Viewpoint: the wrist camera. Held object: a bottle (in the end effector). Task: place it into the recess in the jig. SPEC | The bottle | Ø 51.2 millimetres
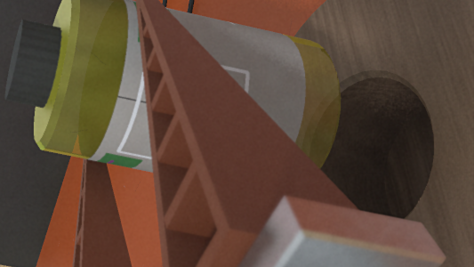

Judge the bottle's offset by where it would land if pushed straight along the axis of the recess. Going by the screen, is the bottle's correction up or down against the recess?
The correction is down on the screen.
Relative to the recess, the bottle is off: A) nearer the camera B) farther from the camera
B
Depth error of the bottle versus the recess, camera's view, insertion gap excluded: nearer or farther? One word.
farther
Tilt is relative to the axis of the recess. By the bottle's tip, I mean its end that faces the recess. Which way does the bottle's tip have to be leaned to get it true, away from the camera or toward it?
Away
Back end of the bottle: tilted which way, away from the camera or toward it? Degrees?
Away from the camera, 4°
